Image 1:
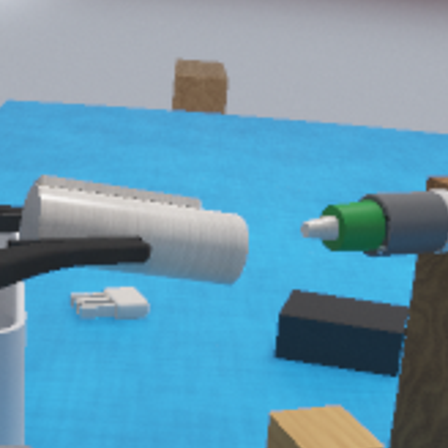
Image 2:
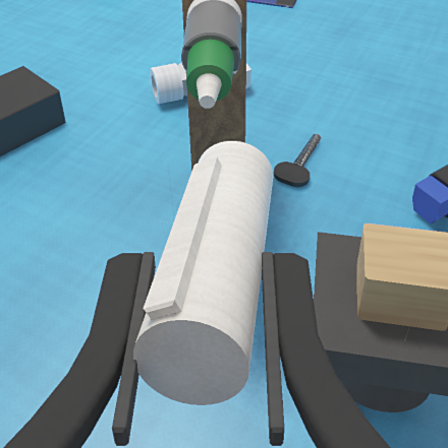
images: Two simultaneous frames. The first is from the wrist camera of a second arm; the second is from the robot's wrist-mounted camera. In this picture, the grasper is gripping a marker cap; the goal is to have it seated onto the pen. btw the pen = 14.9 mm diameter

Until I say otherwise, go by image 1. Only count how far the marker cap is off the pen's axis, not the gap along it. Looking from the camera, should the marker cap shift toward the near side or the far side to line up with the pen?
Far side

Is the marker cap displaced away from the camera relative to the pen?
No

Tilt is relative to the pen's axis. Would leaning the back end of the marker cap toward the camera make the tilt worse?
No

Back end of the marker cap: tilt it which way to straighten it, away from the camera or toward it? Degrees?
Toward the camera, 3.5°

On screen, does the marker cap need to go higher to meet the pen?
Yes

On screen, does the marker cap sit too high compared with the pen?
No

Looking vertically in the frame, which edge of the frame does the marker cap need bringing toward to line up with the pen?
The top edge

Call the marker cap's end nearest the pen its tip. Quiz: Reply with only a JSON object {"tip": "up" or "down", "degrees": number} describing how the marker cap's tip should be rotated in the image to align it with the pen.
{"tip": "up", "degrees": 11.0}
